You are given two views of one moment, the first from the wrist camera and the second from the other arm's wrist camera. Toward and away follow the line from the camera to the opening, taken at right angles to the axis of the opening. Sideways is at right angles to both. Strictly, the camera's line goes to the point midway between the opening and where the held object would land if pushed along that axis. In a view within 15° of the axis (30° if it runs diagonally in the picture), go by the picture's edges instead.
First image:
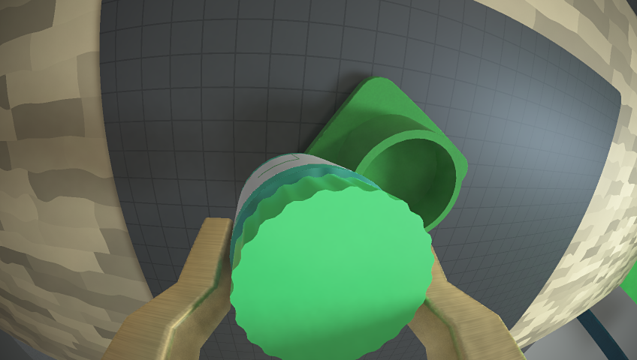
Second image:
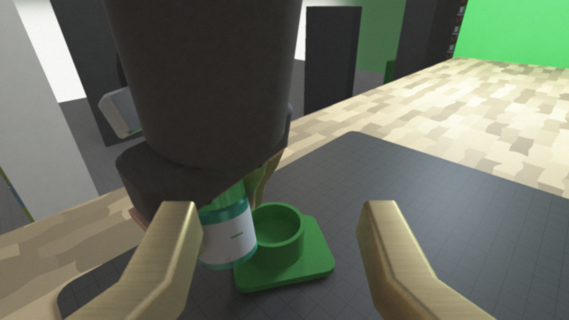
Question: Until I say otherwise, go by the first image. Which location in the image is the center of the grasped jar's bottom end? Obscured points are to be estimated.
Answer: (294, 208)
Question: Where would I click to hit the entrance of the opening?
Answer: (409, 191)
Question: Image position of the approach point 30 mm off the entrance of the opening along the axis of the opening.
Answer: (448, 238)
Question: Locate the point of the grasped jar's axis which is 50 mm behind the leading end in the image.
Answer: (339, 288)
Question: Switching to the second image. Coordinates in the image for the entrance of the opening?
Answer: (273, 222)
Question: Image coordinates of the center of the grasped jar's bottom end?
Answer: (229, 253)
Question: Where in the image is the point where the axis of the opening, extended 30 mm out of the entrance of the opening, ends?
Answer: (271, 191)
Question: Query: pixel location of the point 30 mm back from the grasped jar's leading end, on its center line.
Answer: (219, 212)
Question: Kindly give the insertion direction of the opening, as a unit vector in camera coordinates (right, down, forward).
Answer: [0.02, 0.86, 0.50]
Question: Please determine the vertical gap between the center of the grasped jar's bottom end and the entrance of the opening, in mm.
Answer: 5 mm
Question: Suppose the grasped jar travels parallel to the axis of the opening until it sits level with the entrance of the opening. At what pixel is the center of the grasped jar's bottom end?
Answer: (230, 258)
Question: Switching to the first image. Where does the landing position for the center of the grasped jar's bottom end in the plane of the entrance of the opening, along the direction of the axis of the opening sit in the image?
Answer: (294, 201)
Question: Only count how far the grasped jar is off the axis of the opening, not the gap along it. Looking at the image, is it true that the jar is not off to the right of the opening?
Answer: Yes
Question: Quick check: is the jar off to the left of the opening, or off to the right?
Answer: It's off to the left.
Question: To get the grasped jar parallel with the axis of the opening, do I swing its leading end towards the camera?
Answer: yes
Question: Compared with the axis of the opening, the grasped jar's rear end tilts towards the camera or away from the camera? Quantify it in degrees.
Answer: towards, 11 degrees
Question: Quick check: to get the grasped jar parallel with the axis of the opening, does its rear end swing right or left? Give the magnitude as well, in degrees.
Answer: left, 12 degrees
